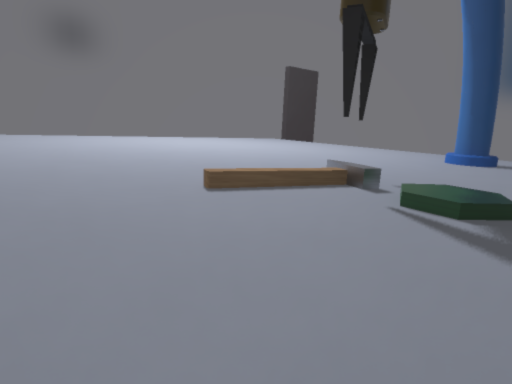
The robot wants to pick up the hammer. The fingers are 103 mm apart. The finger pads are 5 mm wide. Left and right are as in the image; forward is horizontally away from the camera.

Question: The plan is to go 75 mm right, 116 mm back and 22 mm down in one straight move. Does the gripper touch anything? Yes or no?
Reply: No
